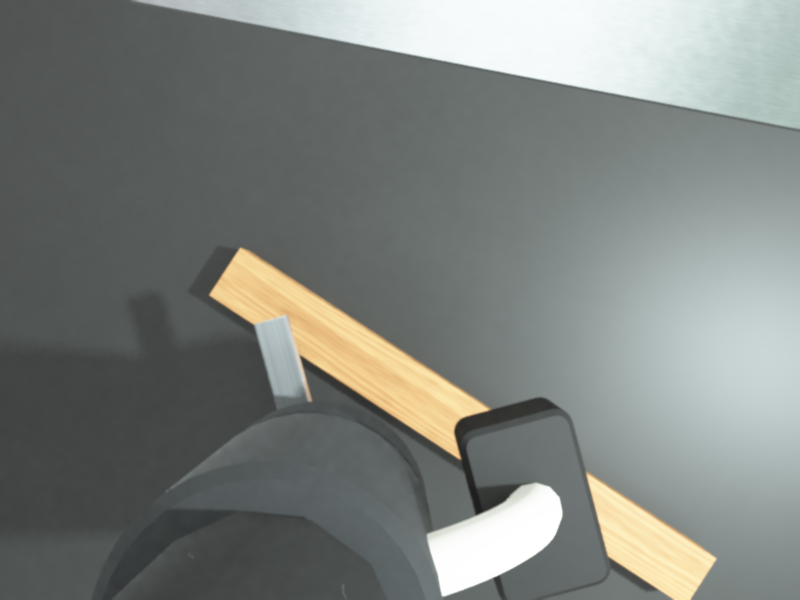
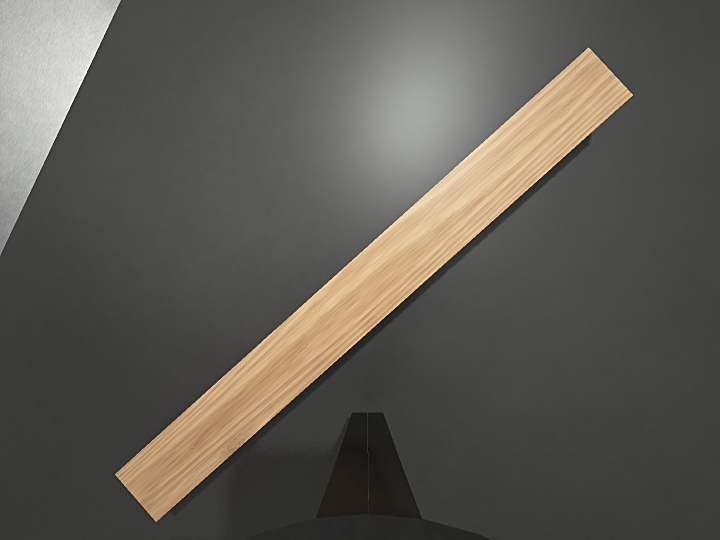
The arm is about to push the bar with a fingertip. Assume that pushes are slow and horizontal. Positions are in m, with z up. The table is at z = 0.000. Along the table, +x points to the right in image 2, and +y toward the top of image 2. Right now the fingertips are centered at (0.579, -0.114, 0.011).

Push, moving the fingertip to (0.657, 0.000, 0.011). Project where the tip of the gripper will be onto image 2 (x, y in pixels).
(549, 156)

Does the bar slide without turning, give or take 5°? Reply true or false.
true
